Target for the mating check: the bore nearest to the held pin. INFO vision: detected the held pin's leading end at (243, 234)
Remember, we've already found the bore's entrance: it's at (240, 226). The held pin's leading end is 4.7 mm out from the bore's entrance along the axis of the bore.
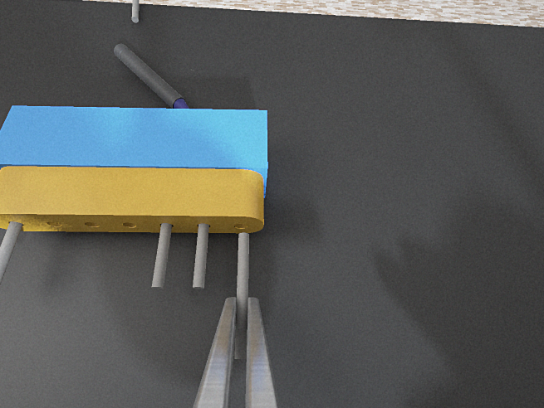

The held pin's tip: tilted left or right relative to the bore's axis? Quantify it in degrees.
0°
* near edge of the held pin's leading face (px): (244, 232)
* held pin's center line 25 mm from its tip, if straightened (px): (242, 282)
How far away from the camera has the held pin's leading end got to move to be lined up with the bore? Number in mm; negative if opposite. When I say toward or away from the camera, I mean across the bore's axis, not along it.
0.2
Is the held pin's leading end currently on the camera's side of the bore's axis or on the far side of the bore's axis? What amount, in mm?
0.2 mm to the camera's side
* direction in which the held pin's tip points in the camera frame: [0.00, -0.89, 0.46]
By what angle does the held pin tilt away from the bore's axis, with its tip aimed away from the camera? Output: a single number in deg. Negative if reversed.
0
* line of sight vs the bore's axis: 69°
